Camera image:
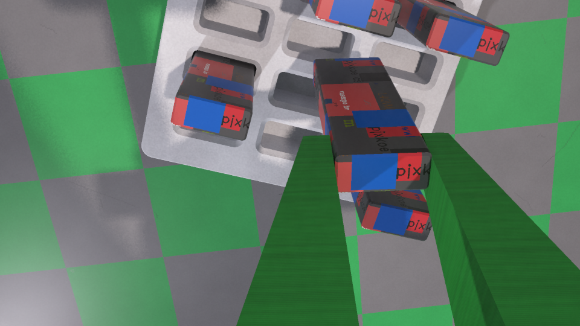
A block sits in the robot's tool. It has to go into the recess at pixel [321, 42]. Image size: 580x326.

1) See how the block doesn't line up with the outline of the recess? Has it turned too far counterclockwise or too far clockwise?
counterclockwise
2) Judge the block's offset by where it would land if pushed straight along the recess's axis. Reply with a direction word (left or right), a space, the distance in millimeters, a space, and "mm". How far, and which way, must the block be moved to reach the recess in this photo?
left 7 mm
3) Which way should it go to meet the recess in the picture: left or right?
Left
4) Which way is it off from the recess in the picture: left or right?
Right
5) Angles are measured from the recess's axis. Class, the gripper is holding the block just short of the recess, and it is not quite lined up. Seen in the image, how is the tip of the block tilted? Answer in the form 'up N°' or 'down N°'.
up 5°
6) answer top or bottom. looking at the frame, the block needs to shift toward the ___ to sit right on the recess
top
